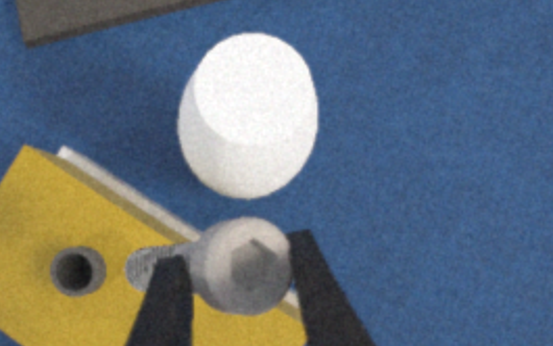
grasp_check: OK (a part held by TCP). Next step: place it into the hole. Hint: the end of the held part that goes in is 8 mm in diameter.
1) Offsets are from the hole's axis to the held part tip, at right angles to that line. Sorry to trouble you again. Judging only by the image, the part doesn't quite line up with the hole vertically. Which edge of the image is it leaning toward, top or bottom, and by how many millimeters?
Top, 3 mm
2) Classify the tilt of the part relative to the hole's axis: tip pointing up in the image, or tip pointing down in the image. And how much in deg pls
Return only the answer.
down, 3°
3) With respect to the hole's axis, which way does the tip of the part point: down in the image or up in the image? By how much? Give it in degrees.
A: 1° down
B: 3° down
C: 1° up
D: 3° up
B
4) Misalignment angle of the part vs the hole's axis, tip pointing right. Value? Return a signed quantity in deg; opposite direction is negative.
-28
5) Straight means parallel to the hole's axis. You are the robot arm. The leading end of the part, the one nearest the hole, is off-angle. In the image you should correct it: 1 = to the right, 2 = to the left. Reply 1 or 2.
1
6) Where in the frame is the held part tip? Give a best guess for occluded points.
[145, 269]
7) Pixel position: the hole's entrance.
[74, 272]
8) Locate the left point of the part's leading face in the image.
[124, 269]
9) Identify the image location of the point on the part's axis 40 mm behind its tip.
[242, 266]
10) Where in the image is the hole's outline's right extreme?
[93, 272]
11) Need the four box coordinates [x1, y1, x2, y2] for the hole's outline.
[55, 252, 92, 291]
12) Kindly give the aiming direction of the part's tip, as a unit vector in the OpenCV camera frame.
[-0.41, 0.17, 0.89]
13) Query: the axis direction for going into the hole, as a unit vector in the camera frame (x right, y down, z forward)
[0.06, 0.12, 0.99]
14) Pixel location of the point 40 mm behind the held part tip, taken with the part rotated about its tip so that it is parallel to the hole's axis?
[90, 285]
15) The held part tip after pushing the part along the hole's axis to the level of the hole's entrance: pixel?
[171, 261]
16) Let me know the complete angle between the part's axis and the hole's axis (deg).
28°
